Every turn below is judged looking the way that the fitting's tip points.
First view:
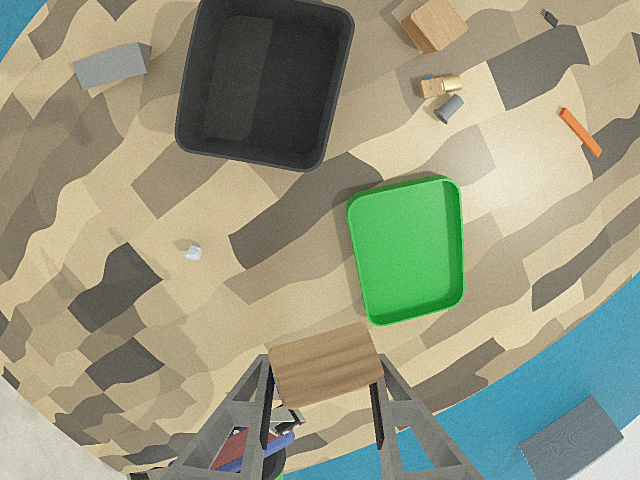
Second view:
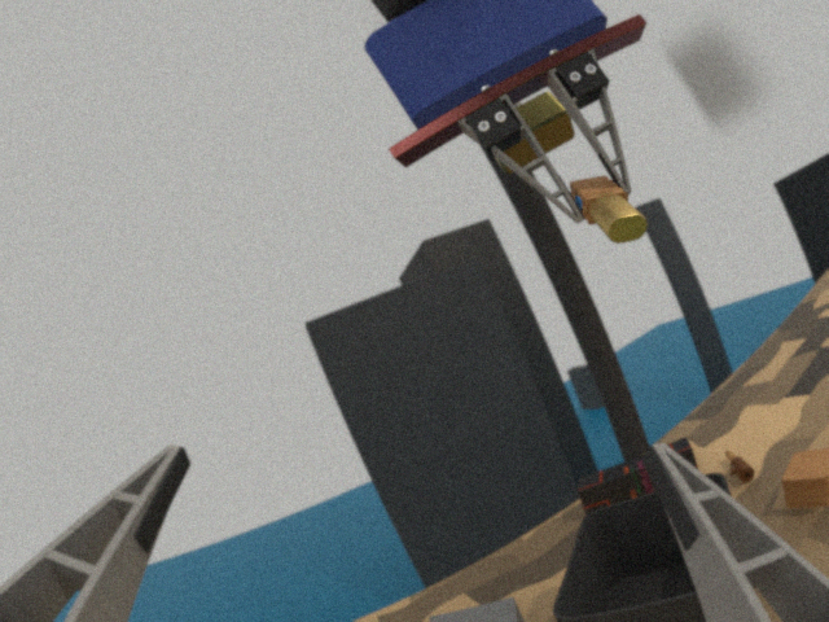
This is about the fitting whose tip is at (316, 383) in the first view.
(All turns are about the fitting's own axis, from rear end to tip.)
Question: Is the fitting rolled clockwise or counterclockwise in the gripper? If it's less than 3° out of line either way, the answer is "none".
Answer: counterclockwise
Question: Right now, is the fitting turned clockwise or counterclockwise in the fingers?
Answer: counterclockwise
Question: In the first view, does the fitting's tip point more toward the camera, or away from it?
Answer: away
